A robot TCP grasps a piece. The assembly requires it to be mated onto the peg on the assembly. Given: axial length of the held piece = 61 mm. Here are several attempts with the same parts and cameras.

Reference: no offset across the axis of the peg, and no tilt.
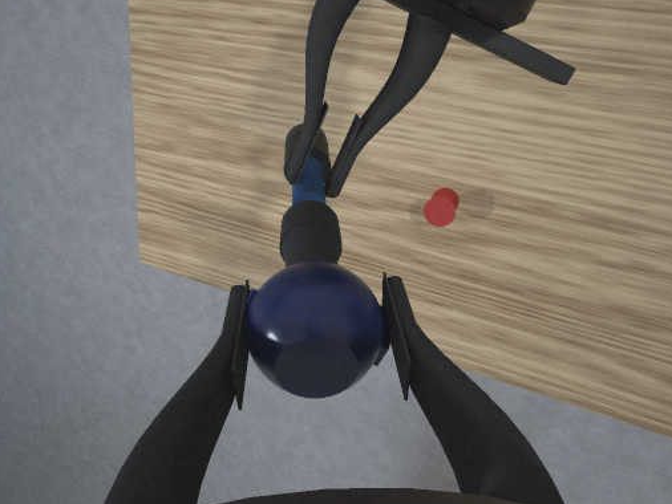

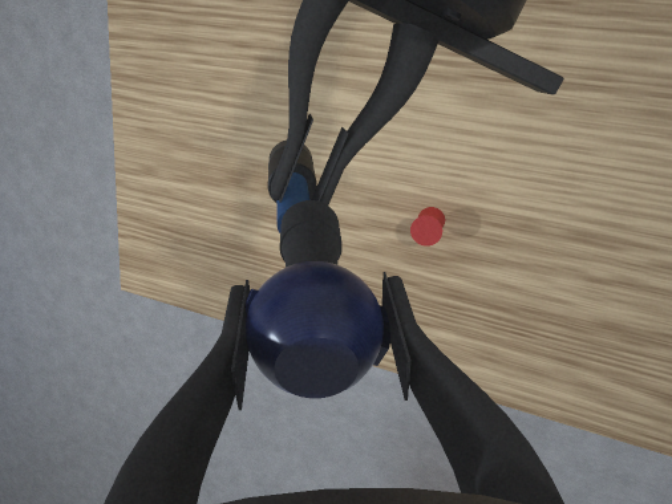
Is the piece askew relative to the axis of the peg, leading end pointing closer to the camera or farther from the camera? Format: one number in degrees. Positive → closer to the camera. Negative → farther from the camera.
3
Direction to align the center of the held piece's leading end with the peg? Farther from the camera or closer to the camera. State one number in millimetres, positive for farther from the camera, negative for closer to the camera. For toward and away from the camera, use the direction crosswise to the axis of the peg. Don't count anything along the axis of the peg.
0.6
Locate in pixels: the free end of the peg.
[295, 224]
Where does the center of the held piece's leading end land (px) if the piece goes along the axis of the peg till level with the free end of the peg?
[309, 221]
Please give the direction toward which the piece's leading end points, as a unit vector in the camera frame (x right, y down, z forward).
[-0.03, -0.51, 0.86]

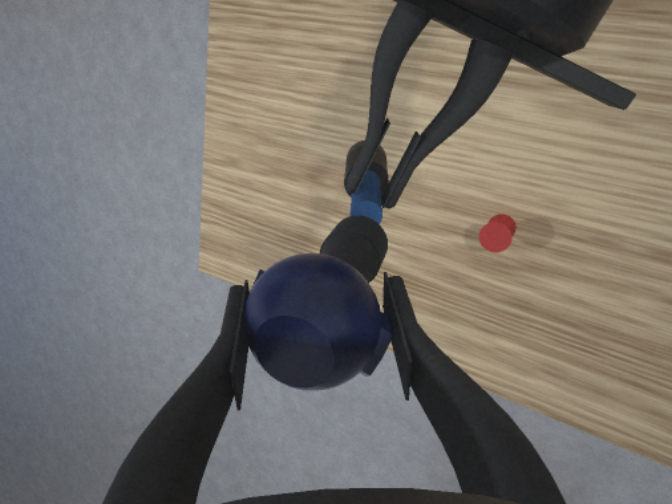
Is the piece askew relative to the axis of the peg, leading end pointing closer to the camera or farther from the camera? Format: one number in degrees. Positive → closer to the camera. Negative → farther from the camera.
-5
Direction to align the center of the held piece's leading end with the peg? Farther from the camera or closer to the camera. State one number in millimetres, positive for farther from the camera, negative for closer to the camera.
1.5
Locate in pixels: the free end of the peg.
[366, 215]
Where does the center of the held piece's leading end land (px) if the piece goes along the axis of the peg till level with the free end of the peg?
[360, 212]
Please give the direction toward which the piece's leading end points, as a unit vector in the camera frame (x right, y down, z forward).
[0.30, -0.37, 0.88]

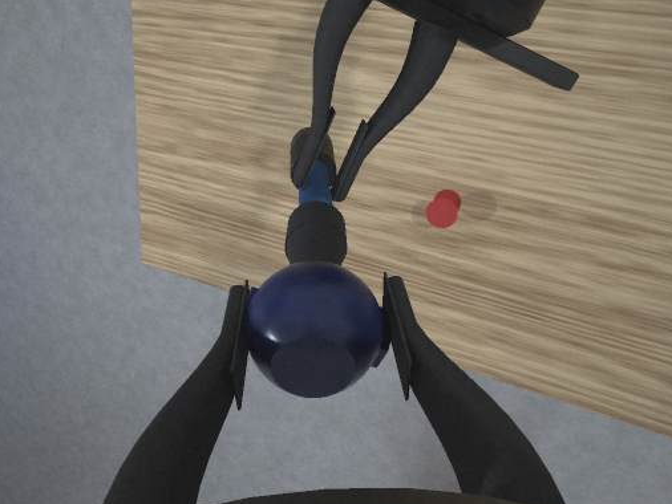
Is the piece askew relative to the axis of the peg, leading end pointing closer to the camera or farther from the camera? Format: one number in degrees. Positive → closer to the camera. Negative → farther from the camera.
-1
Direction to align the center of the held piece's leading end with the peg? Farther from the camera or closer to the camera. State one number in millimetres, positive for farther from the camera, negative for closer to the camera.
1.9
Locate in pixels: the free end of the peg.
[316, 212]
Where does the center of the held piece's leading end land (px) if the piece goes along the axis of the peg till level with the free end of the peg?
[315, 207]
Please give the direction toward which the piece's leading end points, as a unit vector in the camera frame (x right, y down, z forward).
[0.01, -0.51, 0.86]

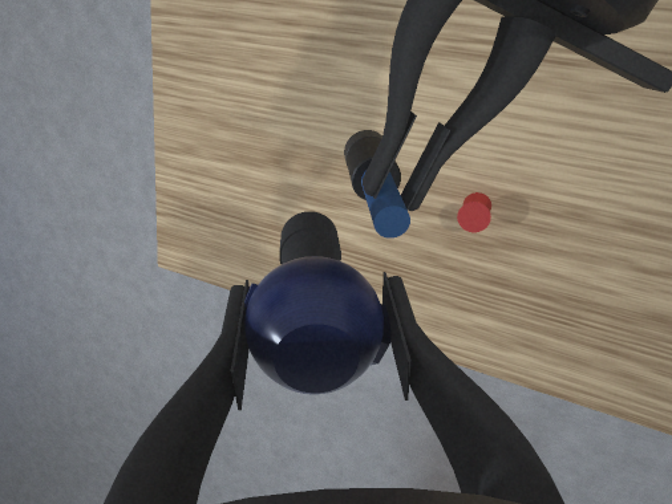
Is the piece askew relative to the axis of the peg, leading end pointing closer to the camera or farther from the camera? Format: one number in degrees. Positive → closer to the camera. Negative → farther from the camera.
-6
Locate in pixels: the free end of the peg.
[392, 222]
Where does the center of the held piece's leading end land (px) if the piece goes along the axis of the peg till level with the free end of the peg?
[309, 234]
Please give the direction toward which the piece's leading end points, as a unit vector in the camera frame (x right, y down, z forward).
[-0.04, -0.41, 0.91]

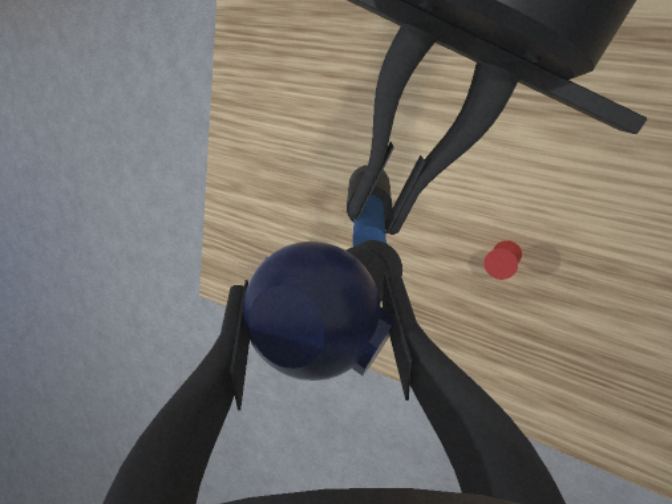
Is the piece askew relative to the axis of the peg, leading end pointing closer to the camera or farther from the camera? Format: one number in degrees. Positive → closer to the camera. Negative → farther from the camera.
-16
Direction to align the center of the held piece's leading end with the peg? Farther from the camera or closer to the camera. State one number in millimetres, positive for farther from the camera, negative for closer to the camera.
-1.7
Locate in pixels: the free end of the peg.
[369, 241]
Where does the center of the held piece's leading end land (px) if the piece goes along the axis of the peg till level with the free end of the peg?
[374, 246]
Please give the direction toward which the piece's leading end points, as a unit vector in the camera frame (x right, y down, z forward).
[0.41, -0.15, 0.90]

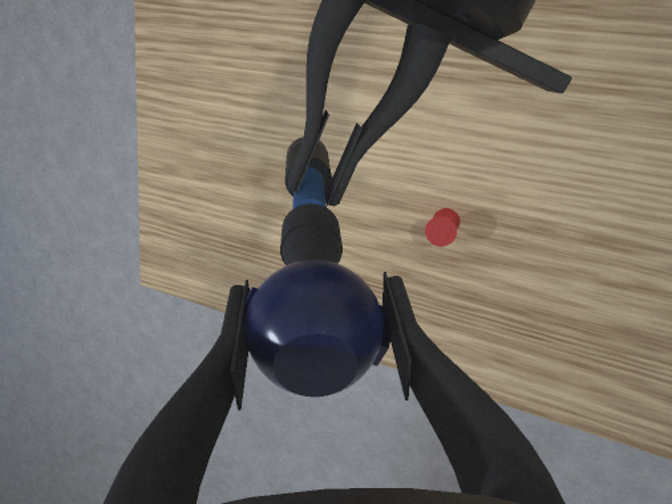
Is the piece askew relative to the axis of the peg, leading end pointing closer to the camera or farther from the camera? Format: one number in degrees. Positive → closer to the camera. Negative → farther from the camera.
2
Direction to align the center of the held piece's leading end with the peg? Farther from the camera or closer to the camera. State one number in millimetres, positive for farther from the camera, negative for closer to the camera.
0.0
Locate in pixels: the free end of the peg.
[310, 214]
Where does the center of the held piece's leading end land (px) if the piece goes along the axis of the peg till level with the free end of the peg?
[310, 214]
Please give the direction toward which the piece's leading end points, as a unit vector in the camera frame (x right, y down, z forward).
[-0.03, -0.48, 0.87]

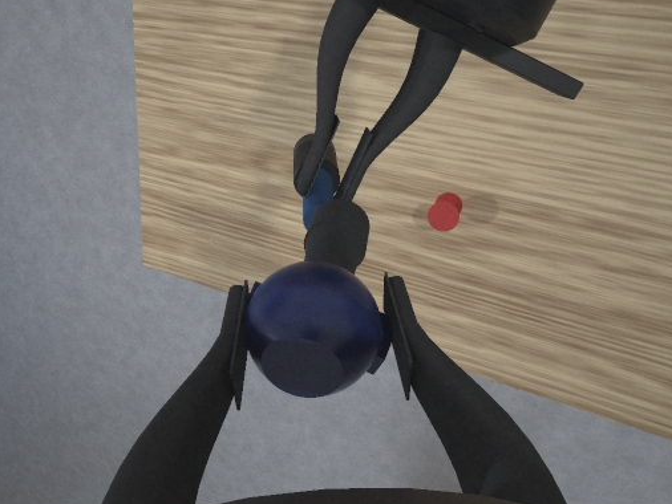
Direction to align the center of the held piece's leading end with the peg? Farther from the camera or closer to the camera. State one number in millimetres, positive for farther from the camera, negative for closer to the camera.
4.5
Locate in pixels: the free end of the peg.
[320, 220]
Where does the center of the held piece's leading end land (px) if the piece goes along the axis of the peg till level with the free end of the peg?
[337, 206]
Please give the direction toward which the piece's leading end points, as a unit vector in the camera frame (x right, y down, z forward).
[0.17, -0.52, 0.84]
